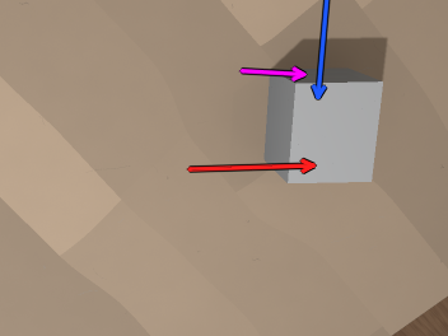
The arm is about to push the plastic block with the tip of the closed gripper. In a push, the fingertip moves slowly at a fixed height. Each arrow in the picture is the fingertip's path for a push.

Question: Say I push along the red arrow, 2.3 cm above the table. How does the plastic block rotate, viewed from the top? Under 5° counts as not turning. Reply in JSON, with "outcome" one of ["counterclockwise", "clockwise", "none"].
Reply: {"outcome": "counterclockwise"}
